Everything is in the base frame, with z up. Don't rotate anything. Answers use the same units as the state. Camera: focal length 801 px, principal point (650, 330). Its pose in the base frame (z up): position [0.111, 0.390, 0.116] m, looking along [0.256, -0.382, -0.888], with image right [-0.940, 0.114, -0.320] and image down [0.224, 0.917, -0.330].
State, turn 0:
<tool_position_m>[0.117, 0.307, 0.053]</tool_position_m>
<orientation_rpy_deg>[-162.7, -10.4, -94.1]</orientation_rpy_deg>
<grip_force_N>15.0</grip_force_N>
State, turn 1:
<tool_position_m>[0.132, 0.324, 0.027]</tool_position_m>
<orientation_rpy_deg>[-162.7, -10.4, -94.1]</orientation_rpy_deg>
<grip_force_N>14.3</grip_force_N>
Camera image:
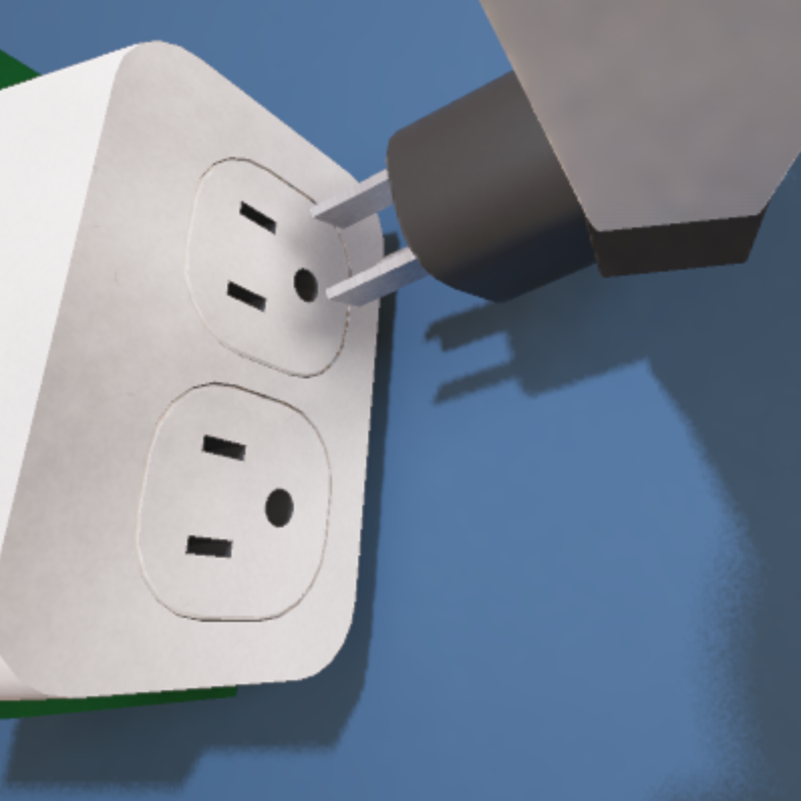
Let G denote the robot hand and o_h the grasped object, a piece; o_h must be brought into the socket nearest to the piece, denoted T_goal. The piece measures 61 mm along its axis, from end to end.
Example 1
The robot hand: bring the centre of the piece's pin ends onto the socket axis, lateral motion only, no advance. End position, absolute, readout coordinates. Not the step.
[0.132, 0.324, 0.030]
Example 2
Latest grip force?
14.3 N
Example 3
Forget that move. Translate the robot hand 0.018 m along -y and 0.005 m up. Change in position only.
[0.000, -0.018, 0.005]
